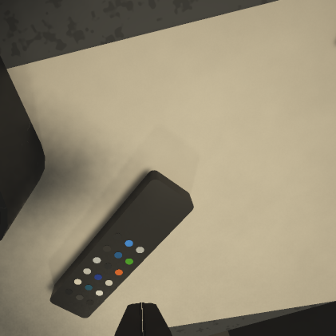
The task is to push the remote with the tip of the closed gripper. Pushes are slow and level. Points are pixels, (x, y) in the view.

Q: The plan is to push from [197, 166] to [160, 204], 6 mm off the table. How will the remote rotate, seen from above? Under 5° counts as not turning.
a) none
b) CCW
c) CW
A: a
